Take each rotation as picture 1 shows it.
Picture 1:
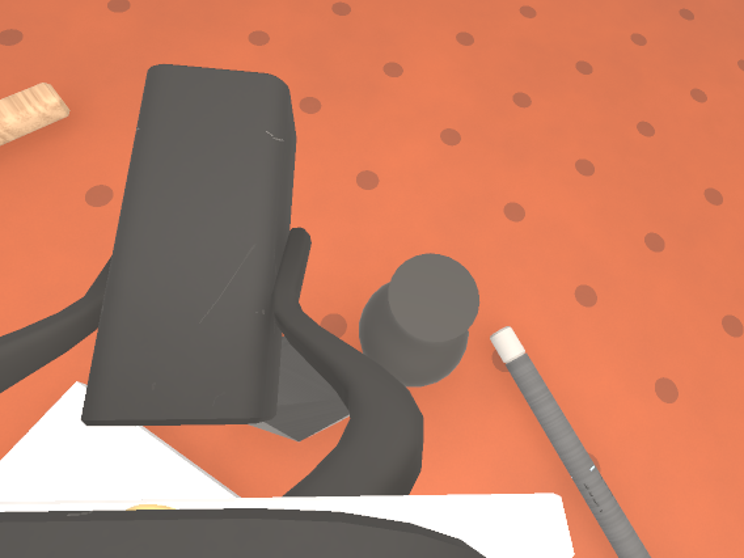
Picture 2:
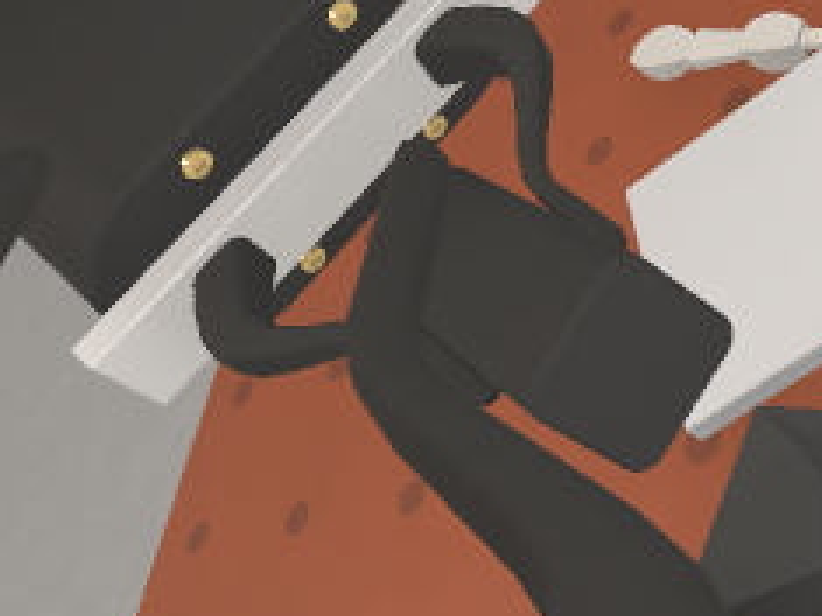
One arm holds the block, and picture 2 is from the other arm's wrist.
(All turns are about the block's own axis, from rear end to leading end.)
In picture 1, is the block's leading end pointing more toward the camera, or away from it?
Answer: Away
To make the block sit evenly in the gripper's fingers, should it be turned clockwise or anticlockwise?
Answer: Anticlockwise
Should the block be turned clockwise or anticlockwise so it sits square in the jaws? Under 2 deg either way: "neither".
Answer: Anticlockwise
